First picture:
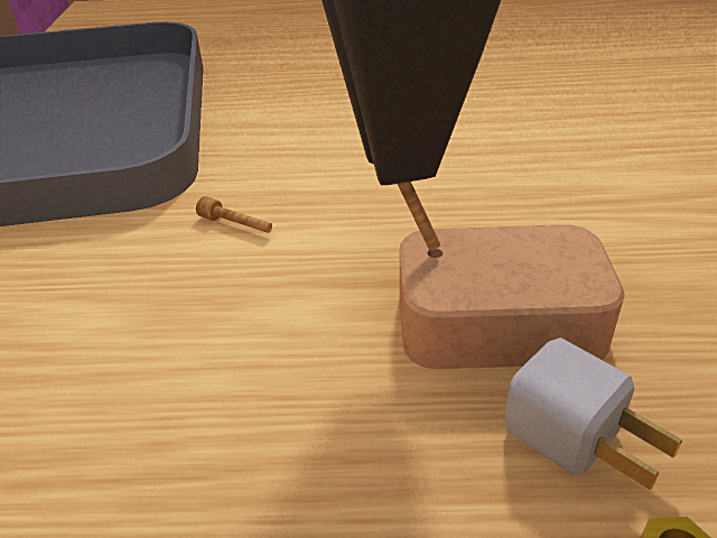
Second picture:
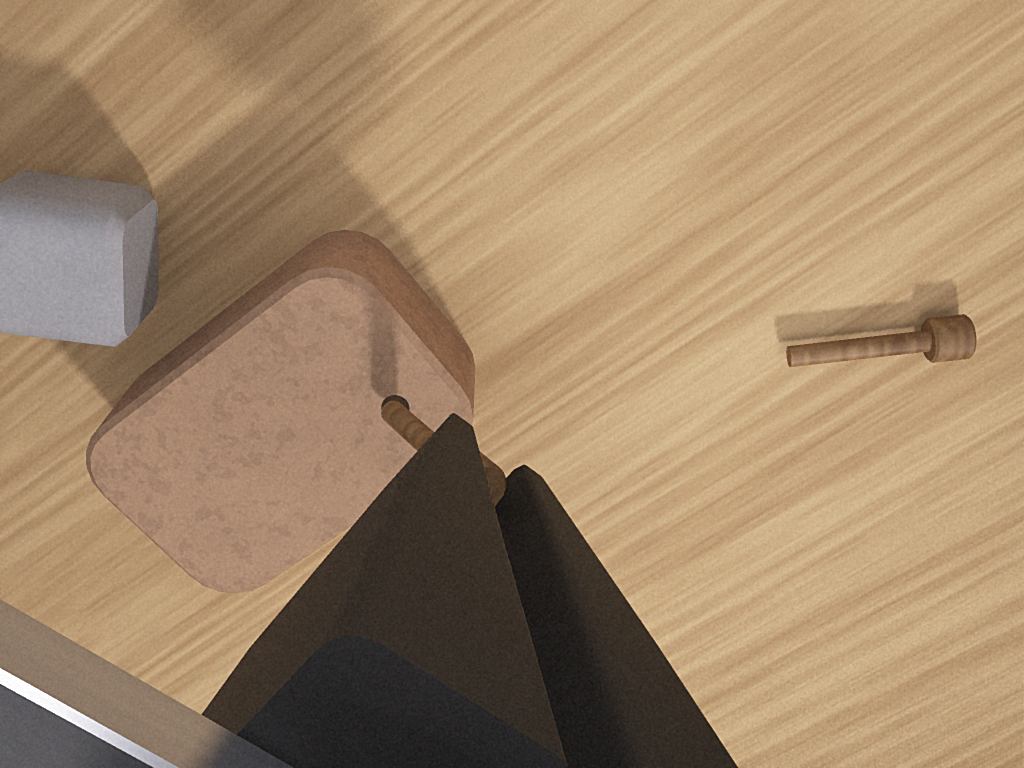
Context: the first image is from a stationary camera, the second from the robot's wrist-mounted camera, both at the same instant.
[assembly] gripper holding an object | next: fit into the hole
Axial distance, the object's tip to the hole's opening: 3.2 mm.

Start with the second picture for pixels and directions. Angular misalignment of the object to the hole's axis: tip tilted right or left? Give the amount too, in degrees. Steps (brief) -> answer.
Tip at x=392, y=411
10 mm back along its center line: x=415, y=432
If it were straight, that would be at x=386, y=438
The difference has a component of 27.0 px right
At about 6.09 px/mm, that's 27.0 / 6.09 = 4.4 mm
Its back end leans asin(4.4 / 10) = 26° that way, so its tip points left
Answer: 26° left

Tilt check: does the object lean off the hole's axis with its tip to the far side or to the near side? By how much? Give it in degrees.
10° to the far side

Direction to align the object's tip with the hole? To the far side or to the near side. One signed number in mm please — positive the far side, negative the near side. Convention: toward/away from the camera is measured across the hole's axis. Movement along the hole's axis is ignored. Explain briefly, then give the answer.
The second picture: tip at x=392, y=411, hole at x=395, y=407
The first picture: tip at x=434, y=246, hole at x=435, y=253
Let g be the gap along the axis, d the offset away from the second picture's camera, and s the offset to the right in the second picture
s ≈ -0.4 mm
In the second picture it looks 0.8 mm out along the axis: 0.45 g + 0.89 d = 0.8
In the first picture it looks 2.1 mm out along the axis: 0.79 g + 0.45 d + 0.42 s = 2.1
Solving: g = 3.3 mm, d = -0.8 mm
Answer: 0.8
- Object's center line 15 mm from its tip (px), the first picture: x=415, y=206
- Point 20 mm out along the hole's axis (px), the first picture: x=437, y=201
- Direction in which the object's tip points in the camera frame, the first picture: [0.44, 0.82, 0.37]
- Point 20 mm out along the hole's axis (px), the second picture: x=384, y=463
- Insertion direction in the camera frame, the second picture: [-0.01, -0.43, 0.90]
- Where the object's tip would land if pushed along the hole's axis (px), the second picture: x=393, y=403
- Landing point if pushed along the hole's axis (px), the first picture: x=434, y=254
